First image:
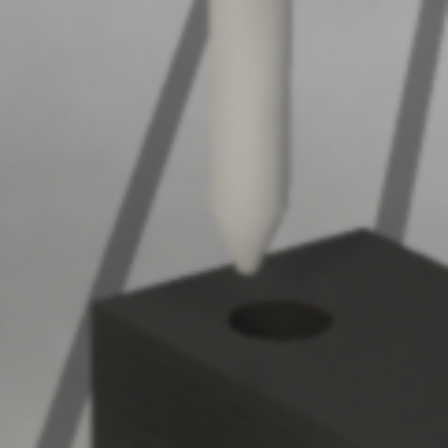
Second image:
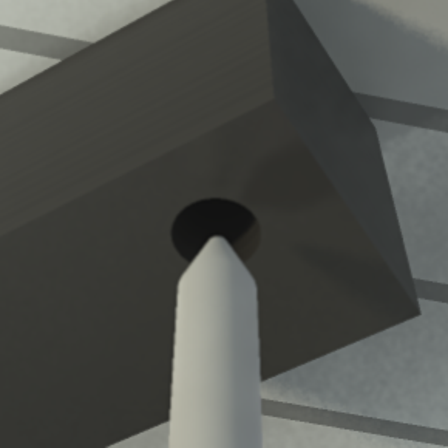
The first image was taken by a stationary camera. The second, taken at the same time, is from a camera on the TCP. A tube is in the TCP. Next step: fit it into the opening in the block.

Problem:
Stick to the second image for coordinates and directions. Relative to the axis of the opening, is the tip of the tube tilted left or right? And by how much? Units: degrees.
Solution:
0°
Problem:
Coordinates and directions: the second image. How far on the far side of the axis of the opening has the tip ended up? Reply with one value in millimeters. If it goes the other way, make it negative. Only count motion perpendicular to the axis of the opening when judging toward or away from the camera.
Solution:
-4
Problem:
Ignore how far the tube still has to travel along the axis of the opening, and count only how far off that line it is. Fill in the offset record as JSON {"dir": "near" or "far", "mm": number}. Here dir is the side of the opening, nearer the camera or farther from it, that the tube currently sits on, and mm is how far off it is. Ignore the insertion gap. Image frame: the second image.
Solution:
{"dir": "near", "mm": 4}
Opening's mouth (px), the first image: (280, 320)
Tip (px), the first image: (247, 269)
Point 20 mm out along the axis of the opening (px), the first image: (282, 155)
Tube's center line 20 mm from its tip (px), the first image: (249, 102)
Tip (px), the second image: (217, 244)
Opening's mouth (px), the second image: (216, 234)
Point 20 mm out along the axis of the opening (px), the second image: (214, 352)
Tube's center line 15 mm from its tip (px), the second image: (216, 335)
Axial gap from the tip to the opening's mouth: 6 mm
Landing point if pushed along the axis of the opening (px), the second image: (218, 211)
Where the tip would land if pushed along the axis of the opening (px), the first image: (247, 320)
